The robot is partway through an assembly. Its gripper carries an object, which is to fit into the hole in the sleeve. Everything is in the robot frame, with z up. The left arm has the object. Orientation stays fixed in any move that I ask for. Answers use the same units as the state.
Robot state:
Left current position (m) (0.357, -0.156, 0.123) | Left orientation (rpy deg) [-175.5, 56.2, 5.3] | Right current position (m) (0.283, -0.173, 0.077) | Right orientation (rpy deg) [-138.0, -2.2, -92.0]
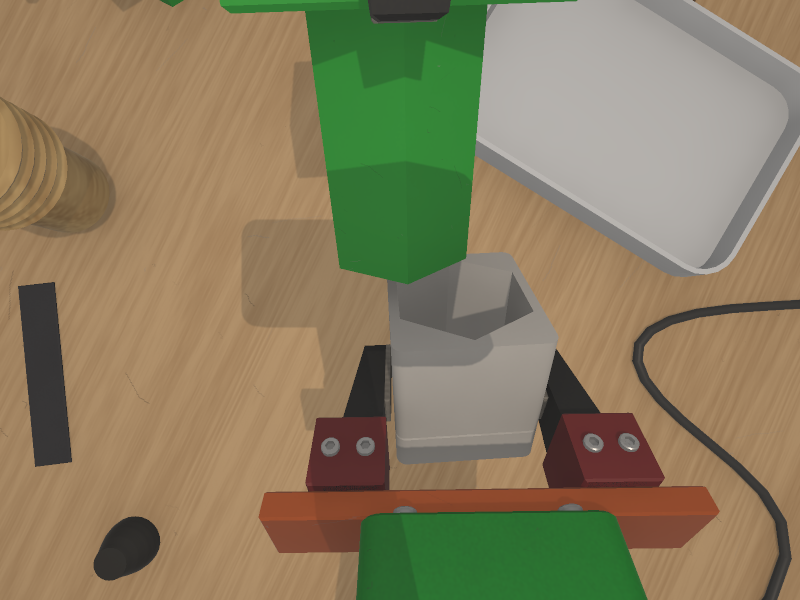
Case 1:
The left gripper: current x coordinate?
0.357

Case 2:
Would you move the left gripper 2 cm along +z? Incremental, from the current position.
(0.000, 0.000, 0.020)

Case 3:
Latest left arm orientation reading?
[-175.5, 56.2, 5.3]
